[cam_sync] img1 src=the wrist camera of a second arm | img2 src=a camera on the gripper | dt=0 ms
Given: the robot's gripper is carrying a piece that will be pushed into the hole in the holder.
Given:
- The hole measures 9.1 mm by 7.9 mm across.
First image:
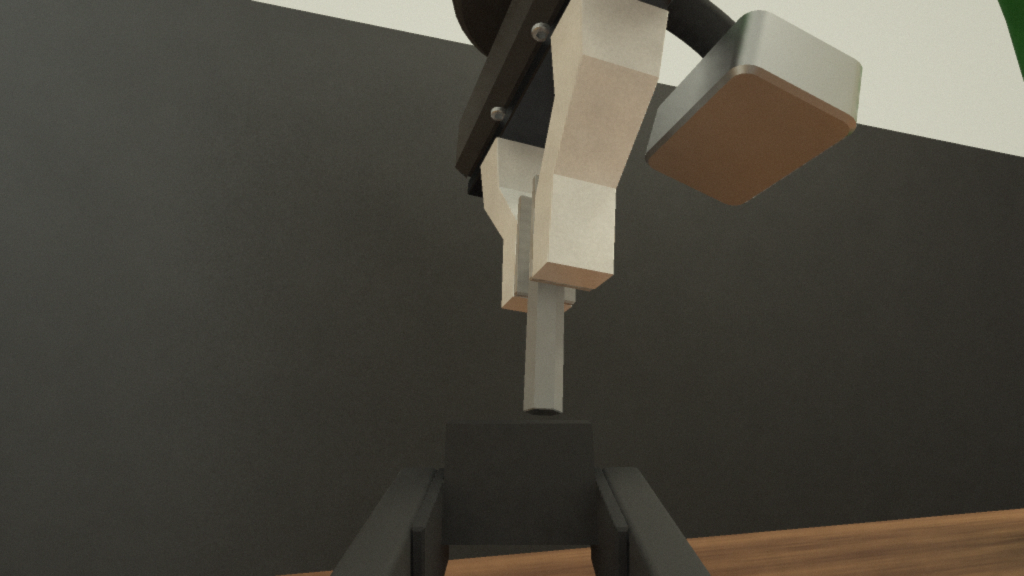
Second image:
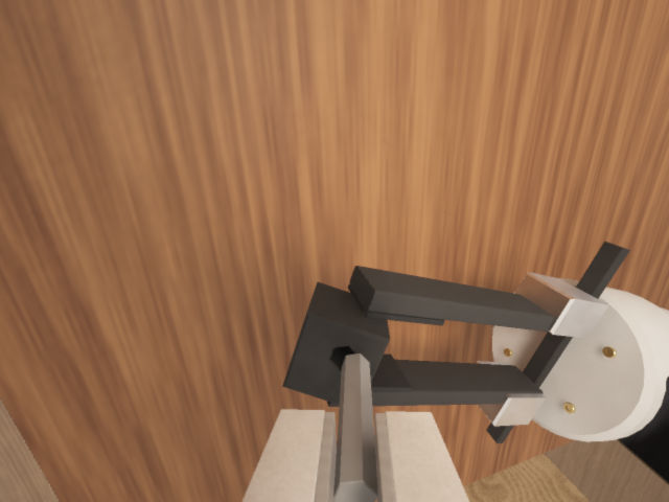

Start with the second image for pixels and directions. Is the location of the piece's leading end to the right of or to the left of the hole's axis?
Right
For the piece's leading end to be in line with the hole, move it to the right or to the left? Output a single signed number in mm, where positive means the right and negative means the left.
-3.9
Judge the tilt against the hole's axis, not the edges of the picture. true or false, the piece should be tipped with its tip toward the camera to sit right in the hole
true
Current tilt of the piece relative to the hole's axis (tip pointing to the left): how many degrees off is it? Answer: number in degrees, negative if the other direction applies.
1.1
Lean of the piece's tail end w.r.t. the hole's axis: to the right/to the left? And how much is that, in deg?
1.1° right
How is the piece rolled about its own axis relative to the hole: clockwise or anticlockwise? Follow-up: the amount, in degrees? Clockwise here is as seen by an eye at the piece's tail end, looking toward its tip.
1.0° anticlockwise
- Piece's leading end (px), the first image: (542, 412)
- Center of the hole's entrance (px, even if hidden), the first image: (536, 428)
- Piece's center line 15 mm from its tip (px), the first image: (544, 347)
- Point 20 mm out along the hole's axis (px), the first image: (535, 343)
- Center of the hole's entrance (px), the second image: (343, 358)
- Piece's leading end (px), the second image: (355, 364)
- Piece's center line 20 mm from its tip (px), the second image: (355, 415)
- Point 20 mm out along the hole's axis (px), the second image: (338, 408)
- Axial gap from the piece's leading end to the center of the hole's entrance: 2.9 mm
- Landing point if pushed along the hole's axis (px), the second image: (355, 358)
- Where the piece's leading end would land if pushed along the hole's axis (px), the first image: (543, 425)
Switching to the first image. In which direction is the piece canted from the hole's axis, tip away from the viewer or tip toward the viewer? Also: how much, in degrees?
0.3° away
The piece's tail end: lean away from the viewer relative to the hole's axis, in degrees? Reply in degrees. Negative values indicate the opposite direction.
-0.3
